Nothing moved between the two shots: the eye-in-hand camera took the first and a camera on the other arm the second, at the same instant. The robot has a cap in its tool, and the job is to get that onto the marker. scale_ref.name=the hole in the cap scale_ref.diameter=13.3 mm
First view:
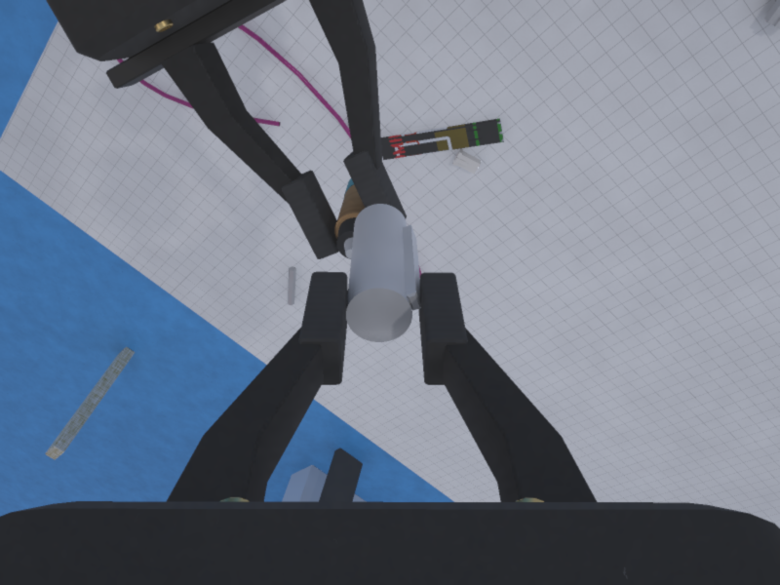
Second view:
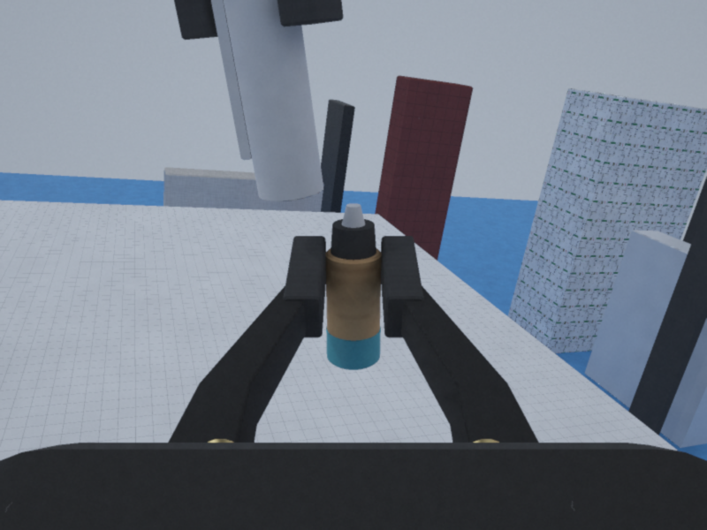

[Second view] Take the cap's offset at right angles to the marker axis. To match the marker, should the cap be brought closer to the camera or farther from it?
Farther

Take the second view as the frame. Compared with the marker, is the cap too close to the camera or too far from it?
Too close

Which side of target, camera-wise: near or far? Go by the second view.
Near.

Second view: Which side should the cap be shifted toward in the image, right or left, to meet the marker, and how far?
Right, 15 mm

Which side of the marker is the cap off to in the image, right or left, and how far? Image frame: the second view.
Left, 15 mm

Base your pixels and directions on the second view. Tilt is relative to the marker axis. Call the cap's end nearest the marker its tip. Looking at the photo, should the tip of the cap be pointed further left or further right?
It should be pointed further left.

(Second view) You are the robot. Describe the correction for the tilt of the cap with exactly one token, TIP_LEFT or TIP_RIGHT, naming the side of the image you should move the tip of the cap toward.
TIP_LEFT

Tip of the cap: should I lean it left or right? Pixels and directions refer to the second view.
Left.
